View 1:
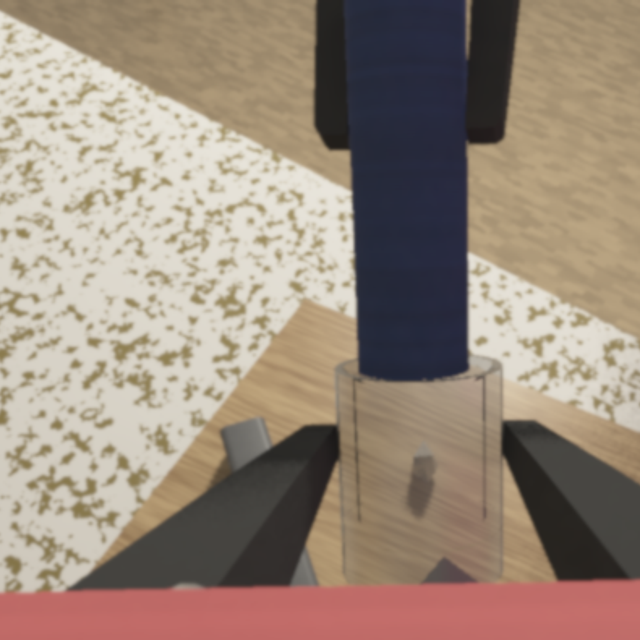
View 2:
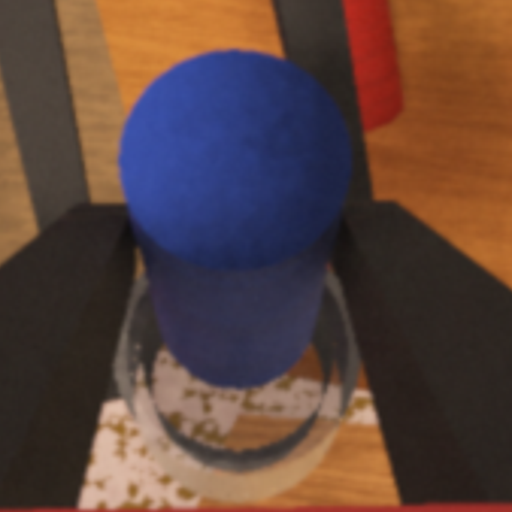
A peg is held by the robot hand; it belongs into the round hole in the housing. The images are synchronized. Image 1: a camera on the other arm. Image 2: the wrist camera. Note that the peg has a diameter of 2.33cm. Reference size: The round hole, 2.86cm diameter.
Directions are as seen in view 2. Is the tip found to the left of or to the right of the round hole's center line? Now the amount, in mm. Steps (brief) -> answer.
Tip at [236, 310], round hole at [237, 348]
Gap along the axis ≈ 0.1 mm
Pushed straight in, it lands at [236, 311]
Its miss has a component of 0.2 px left
Scale that way ≈ 6.82 px/mm
Offset = 0.2 / 6.82 = 0.0 mm
Final answer: 0.0 mm
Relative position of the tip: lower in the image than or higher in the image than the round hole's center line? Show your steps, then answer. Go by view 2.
Tip at [236, 310], round hole at [237, 348]
Gap along the axis ≈ 0.1 mm
Pushed straight in, it lands at [236, 311]
Its miss has a component of 37.1 px toward the top of the picture
Scale that way ≈ 6.77 px/mm
Offset = 37.1 / 6.77 = 5.5 mm
Final answer: Higher
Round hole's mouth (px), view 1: [418, 365]
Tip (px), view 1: [413, 369]
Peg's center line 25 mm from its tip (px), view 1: [410, 247]
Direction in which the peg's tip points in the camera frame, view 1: [0.02, 0.98, 0.21]
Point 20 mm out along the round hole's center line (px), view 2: [236, 321]
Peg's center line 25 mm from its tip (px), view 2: [236, 272]
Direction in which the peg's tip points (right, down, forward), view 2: [0.01, 0.33, 0.94]
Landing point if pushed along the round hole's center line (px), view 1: [413, 370]
